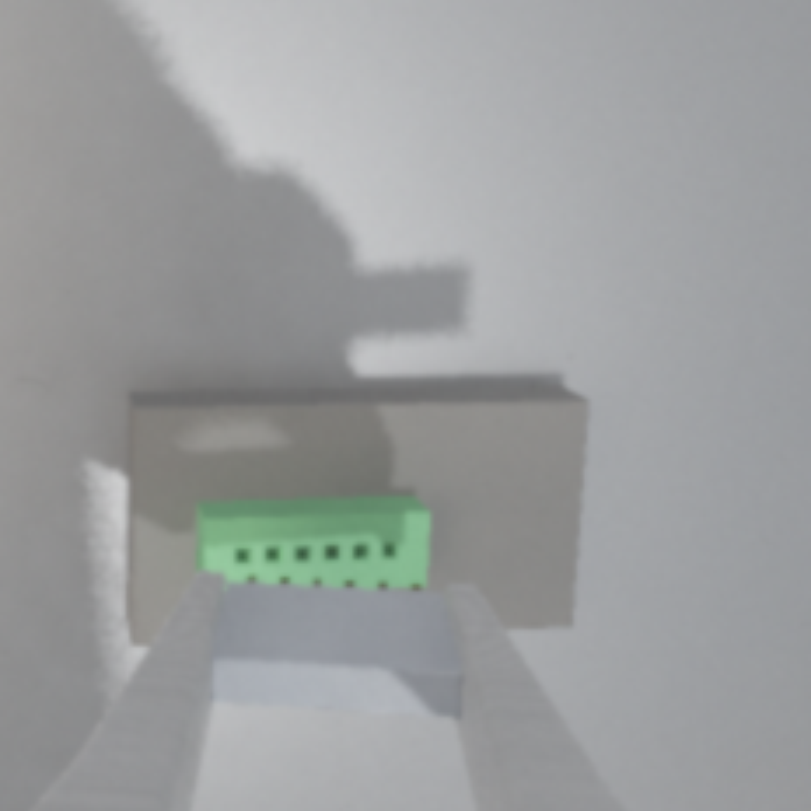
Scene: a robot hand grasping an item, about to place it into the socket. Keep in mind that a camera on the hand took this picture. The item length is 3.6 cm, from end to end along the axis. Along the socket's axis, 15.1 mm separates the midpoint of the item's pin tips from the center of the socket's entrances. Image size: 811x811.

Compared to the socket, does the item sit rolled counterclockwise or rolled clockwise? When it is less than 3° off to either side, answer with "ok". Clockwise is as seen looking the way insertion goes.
ok

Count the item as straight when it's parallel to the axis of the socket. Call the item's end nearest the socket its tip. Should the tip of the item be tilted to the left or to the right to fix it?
The tip should be tilted to the left.

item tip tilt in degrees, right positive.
14

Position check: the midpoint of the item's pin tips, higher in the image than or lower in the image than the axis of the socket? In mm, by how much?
higher, 0.8 mm

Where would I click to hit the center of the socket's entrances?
(317, 553)

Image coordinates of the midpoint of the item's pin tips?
(333, 584)

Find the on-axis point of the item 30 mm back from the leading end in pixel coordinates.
(334, 666)

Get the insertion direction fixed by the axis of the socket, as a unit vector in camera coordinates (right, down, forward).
[-0.14, -0.17, 0.98]

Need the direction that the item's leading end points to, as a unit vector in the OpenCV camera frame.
[0.10, -0.14, 0.99]

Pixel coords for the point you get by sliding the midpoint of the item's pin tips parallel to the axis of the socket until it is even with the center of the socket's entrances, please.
(311, 549)

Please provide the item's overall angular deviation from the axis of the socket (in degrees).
14°
